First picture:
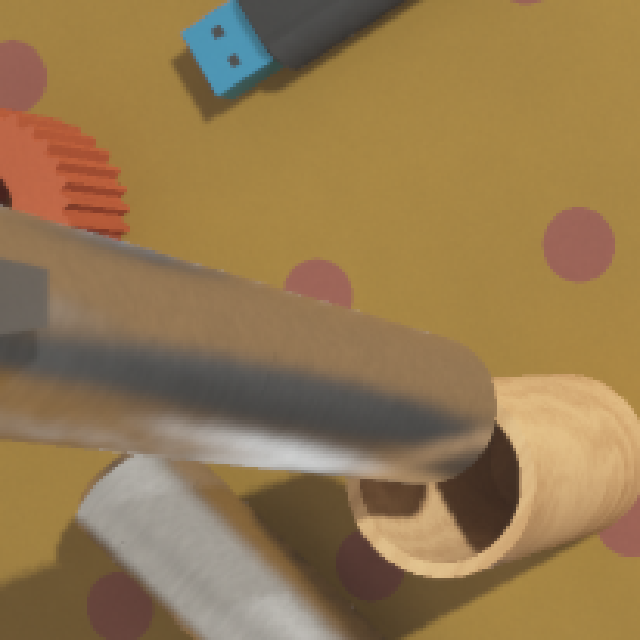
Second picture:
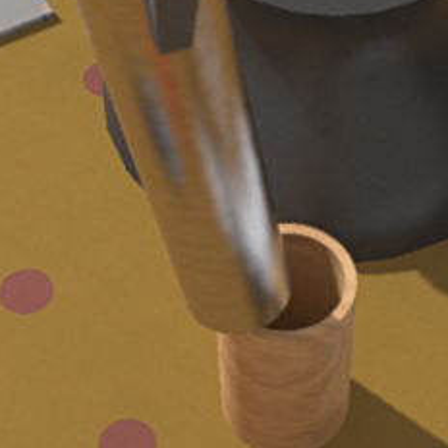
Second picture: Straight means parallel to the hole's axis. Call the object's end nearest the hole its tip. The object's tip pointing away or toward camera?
away
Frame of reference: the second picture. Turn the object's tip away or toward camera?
toward
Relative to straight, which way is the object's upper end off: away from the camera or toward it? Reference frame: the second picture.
Its upper end is off toward the camera.
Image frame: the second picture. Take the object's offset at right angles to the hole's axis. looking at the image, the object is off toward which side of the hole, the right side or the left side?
the left side
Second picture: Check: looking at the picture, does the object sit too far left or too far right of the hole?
Too far left
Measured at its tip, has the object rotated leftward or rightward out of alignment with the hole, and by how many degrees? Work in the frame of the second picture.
Rightward, 7°
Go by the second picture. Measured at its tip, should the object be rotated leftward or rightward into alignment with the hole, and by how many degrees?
Leftward, 7°
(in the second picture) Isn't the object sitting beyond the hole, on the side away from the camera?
No
